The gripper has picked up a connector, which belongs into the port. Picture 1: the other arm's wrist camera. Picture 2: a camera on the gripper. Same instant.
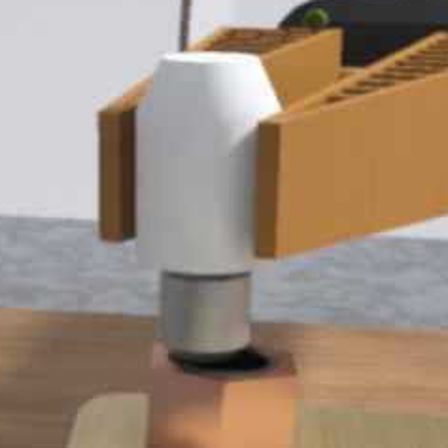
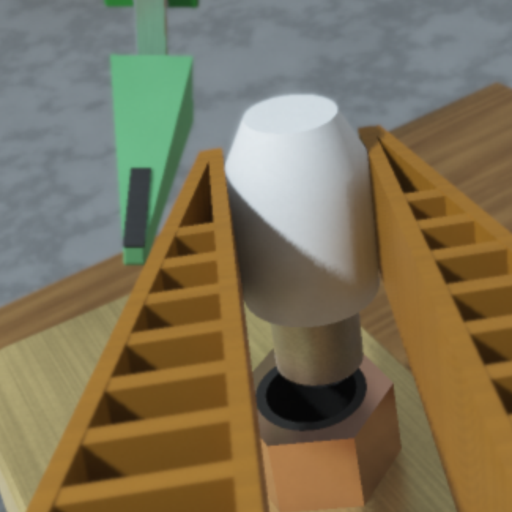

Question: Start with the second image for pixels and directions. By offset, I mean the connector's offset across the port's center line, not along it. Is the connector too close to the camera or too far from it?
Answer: Too far

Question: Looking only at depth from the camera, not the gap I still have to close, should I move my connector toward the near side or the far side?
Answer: Toward the near side.

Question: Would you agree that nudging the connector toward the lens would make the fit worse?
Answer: No

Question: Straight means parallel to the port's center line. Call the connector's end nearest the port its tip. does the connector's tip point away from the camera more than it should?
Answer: no

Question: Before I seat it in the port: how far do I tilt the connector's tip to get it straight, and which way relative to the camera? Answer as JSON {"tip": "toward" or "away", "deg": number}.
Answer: {"tip": "away", "deg": 3.4}

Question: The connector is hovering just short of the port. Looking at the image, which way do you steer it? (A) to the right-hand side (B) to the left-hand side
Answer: B

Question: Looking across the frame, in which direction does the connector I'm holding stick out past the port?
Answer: To the right.

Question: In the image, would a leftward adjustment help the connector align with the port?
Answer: Yes

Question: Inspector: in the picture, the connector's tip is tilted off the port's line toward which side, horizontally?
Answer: Left

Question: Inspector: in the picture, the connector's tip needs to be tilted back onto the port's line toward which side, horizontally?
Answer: Right

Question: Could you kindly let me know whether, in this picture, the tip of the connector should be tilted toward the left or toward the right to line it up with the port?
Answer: The tip should be tilted toward the right.
